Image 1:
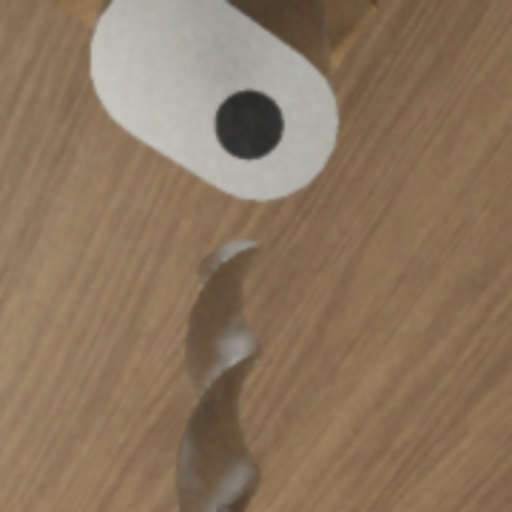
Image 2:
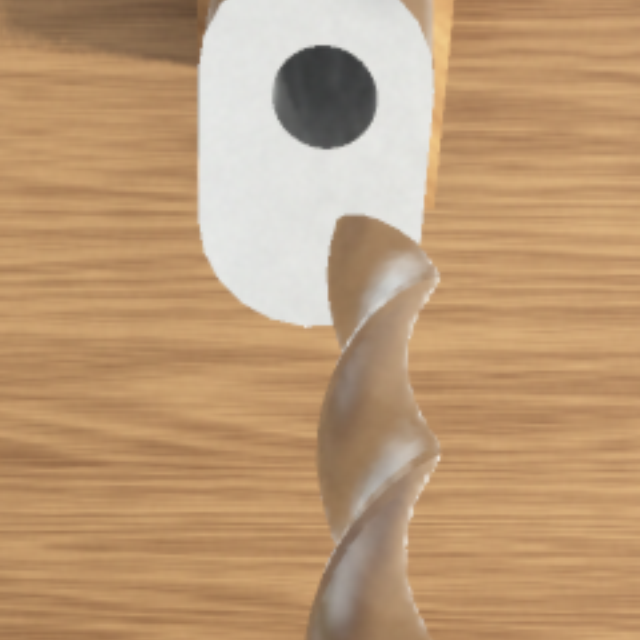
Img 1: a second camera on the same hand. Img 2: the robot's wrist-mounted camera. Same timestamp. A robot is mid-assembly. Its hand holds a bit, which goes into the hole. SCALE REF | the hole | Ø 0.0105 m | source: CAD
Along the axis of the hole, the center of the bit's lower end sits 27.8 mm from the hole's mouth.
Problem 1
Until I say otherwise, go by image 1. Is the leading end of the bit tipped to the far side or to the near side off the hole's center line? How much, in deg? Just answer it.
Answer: 1° to the far side
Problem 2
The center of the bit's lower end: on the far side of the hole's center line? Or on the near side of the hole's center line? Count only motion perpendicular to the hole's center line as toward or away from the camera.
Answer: far side
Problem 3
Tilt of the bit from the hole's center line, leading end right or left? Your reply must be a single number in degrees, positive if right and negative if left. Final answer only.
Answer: +1
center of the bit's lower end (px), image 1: [227, 260]
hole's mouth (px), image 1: [249, 125]
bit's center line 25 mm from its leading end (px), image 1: [223, 367]
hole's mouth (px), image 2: [324, 98]
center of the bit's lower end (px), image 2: [384, 248]
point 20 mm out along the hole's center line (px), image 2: [316, 200]
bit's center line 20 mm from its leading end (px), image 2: [380, 379]
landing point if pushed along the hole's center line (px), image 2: [388, 101]
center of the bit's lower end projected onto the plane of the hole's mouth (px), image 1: [227, 161]
